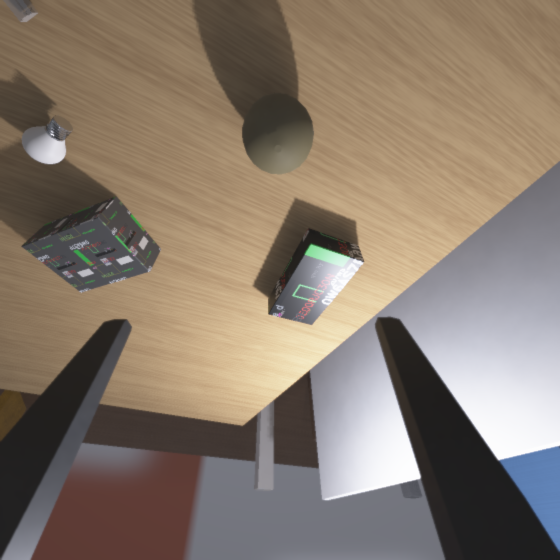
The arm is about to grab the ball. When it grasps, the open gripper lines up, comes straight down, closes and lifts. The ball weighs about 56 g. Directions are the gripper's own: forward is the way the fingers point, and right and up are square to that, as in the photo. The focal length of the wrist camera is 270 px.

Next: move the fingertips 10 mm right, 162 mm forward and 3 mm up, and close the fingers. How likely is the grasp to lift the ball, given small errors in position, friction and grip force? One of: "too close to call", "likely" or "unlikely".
too close to call

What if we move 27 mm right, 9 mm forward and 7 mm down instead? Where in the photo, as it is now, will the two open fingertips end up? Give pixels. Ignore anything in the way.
(207, 314) and (428, 312)

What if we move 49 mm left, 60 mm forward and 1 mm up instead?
(80, 231) and (257, 230)

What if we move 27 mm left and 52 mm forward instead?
(115, 242) and (297, 240)

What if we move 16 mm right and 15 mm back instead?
(158, 357) and (432, 354)

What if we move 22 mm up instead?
(104, 282) and (393, 279)

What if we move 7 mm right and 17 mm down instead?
(161, 346) and (382, 344)

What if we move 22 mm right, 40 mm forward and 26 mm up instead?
(194, 207) and (418, 206)

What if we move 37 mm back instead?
(79, 427) and (409, 423)
